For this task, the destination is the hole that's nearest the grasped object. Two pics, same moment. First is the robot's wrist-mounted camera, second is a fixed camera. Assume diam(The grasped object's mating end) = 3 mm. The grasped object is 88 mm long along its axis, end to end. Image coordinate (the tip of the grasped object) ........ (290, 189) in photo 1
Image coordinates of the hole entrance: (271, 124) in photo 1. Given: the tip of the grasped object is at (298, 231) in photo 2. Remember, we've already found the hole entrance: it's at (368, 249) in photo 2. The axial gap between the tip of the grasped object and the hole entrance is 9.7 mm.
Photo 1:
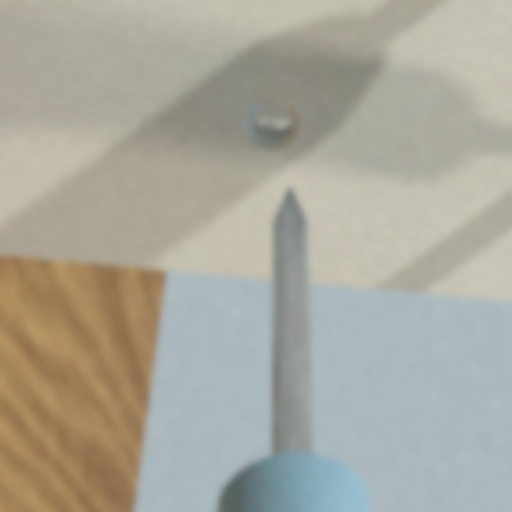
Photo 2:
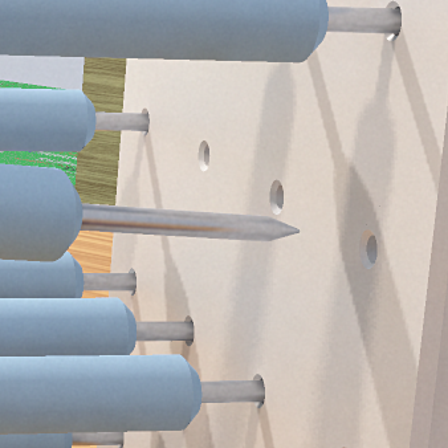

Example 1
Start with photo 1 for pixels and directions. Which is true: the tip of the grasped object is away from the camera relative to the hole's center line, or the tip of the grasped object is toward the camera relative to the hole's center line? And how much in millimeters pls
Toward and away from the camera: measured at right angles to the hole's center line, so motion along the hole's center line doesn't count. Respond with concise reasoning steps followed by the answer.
Photo 1: tip at (290, 189), hole at (271, 124)
Photo 2: tip at (298, 231), hole at (368, 249)
Let g be the gap along the axis, d the offset away from photo 1's camera, and s the offset to the right in photo 1
s ≈ 2.6 mm
In photo 1 it looks 4.9 mm out along the axis: 0.42 g + 0.91 d - 0.02 s = 4.9
In photo 2 it looks 7.9 mm out along the axis: 0.89 g - 0.42 d - 0.16 s = 7.9
Solving: g = 9.8 mm, d = 0.9 mm
=> away, 0.9 mm
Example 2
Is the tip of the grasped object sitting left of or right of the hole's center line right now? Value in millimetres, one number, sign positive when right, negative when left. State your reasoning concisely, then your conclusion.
Tip at (290, 189), hole at (271, 124)
Gap along the axis ≈ 9.7 mm
Pushed straight in, it lands at (299, 138)
Its miss has a component of 30.3 px right
Scale that way ≈ 11.6 px/mm
Offset = 30.3 / 11.6 = 2.6 mm
=> 2.6
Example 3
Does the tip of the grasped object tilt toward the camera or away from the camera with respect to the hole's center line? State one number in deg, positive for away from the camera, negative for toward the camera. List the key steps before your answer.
If it were straight, the grasped object would be seen about 27° from end-on
It's seen about 39° from end-on
Its tail end leans 39 - 27 = 12° away from the camera, so its tip points toward the camera
=> -12
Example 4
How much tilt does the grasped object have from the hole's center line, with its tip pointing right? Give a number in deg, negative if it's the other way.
-7
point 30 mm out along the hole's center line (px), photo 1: (233, 298)
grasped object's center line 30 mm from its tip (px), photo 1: (293, 466)
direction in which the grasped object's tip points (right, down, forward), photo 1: [-0.09, -0.51, 0.86]
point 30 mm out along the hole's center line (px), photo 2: (131, 248)
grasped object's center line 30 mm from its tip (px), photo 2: (80, 216)
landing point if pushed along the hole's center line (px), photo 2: (374, 231)
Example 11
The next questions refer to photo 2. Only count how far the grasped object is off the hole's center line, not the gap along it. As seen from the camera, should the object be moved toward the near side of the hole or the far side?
far
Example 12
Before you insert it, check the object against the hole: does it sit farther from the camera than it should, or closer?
Closer
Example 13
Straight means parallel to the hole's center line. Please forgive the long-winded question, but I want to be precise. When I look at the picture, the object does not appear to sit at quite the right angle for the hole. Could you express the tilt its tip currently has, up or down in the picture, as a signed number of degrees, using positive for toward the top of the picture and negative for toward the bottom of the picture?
-3°
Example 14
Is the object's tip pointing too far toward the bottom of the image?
Yes
